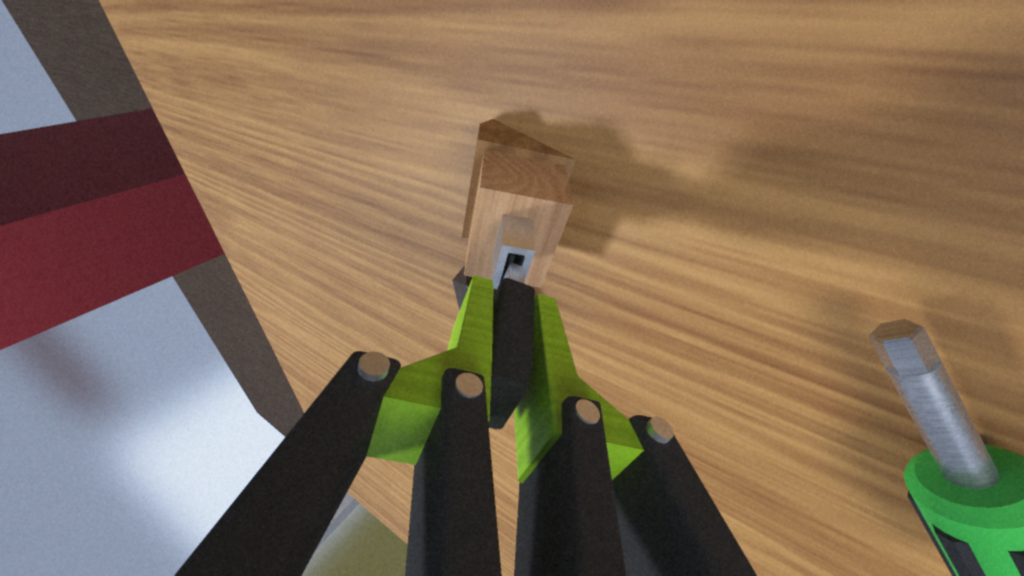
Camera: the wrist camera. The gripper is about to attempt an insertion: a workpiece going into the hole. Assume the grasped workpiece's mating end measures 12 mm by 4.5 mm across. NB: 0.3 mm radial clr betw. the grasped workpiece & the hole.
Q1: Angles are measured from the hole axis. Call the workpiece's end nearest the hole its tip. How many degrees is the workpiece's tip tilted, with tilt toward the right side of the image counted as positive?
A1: 4°
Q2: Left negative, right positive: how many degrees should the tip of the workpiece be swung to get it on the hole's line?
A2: -4°
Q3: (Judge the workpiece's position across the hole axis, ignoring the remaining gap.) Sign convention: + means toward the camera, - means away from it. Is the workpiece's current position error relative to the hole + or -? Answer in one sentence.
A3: The error is -.
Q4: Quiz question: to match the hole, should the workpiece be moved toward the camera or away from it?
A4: Toward it
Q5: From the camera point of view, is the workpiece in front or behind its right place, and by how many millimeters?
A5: Behind, 2 mm
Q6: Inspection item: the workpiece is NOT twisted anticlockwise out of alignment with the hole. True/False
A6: True
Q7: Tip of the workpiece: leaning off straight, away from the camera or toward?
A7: Away
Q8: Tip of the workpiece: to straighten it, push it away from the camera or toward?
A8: Toward
